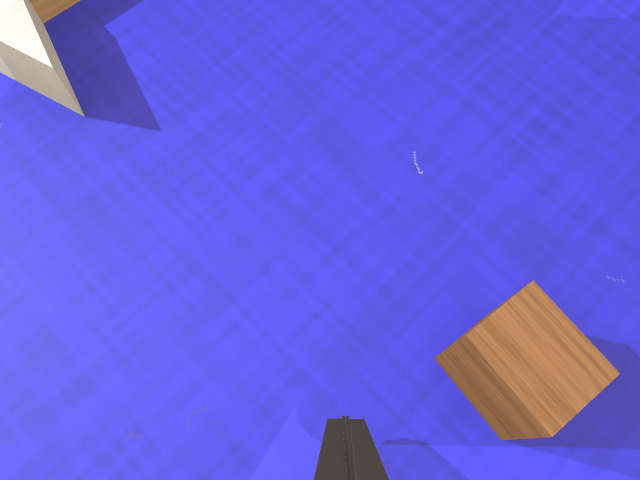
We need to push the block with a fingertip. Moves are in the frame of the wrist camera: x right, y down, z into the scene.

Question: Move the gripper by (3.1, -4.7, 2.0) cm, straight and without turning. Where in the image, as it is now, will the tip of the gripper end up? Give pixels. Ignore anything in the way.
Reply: (448, 247)

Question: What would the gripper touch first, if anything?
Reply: The block
